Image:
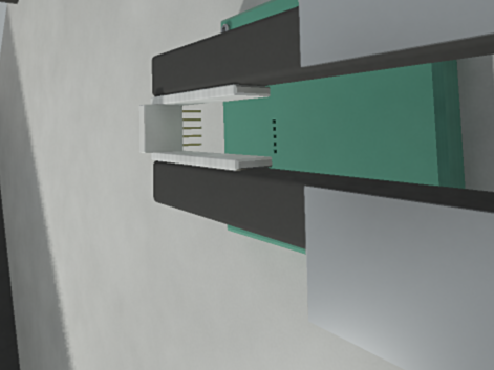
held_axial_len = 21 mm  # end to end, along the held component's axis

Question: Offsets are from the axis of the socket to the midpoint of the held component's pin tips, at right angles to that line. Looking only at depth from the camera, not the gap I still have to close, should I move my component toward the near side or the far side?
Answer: Toward the near side.

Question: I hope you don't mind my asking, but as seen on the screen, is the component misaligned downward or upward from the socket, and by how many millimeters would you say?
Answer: Upward, 3.4 mm

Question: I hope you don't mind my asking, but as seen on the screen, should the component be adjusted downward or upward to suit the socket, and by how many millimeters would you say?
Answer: Downward, 3.4 mm

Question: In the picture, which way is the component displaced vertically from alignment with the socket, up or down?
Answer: Up
